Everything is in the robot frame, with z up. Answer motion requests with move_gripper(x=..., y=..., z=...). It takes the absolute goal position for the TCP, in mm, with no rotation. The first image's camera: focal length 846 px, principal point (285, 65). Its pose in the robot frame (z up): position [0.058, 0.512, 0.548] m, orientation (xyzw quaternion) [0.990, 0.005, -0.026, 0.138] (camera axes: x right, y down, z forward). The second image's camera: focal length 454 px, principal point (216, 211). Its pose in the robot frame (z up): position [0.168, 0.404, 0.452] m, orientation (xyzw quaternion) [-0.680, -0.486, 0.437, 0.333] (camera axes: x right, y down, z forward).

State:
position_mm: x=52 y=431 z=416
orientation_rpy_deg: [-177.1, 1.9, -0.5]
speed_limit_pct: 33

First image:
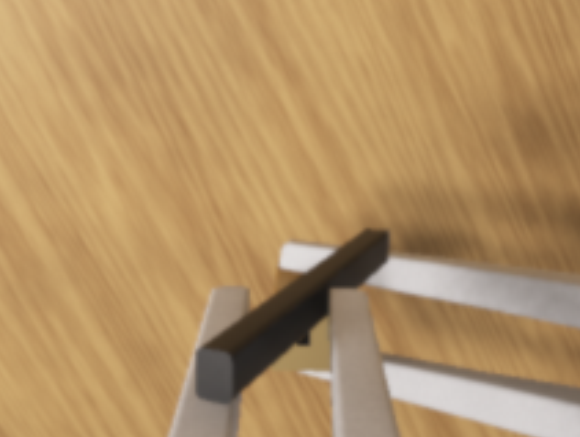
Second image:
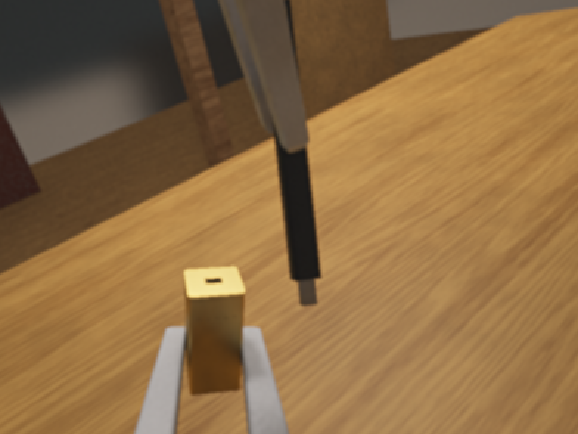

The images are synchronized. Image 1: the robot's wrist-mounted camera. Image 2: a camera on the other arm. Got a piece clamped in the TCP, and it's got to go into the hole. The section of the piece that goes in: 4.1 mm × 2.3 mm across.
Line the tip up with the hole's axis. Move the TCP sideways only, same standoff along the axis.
move_gripper(x=34, y=409, z=423)
